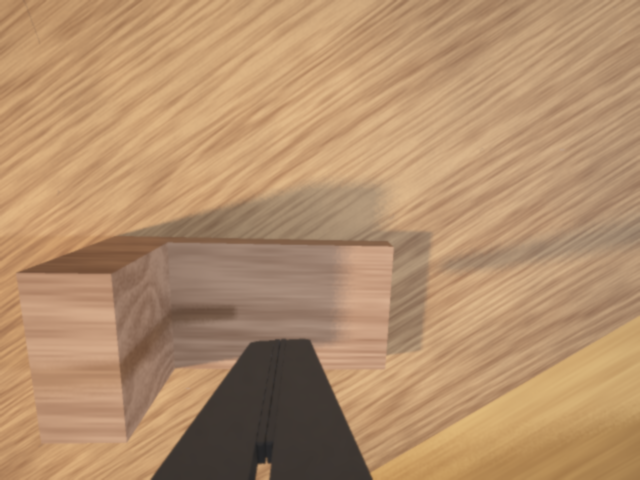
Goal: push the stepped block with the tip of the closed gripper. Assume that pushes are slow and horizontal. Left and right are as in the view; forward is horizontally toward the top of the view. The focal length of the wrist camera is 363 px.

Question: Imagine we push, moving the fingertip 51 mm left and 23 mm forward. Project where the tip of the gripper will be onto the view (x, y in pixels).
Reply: [98, 274]

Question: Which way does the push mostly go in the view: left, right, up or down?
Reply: left

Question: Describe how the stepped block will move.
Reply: It slides, and turns counterclockwise by about 10° (seen from above).

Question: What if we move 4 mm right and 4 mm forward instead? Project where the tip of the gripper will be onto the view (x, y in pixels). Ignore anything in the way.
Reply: [293, 334]

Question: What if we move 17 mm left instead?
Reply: [223, 345]
